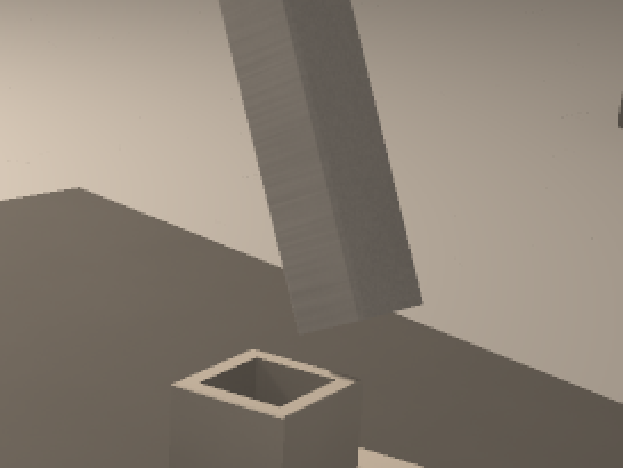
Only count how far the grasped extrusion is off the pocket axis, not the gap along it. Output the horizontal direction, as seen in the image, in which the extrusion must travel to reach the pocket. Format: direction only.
left
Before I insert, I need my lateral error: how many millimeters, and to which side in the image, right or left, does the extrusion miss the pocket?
18.9 mm, right
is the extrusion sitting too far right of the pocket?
yes
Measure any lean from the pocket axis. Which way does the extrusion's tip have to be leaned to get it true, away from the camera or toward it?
Away
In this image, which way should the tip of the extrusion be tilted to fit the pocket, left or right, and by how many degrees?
Left, 17 degrees
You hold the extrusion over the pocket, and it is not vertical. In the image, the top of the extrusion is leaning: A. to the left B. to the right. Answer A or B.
A
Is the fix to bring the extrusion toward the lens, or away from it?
Toward the lens, 12.7 mm.
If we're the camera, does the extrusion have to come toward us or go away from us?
toward us
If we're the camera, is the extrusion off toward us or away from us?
away from us
